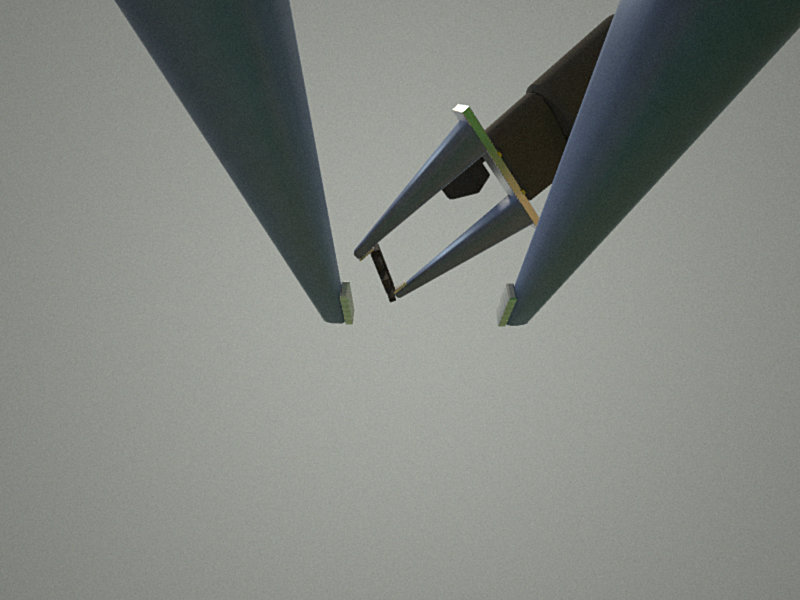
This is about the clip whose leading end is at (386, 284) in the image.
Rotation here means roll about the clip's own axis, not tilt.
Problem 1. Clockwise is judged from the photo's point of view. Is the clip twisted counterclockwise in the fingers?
no
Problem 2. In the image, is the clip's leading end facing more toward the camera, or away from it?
toward
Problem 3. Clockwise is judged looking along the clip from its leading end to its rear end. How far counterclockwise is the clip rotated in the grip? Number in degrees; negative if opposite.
-21
